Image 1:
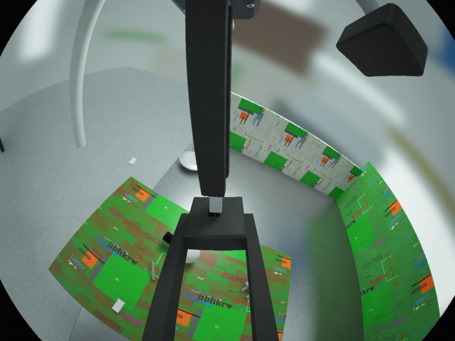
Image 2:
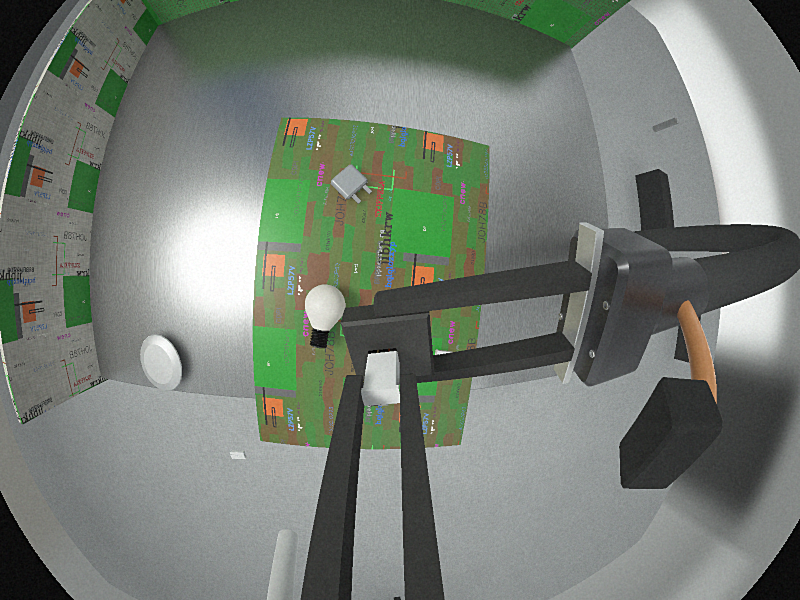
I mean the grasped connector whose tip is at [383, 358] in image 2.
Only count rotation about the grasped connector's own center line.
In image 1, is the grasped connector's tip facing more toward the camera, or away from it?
away
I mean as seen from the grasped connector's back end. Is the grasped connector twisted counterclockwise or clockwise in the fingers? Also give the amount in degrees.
counterclockwise, 6°
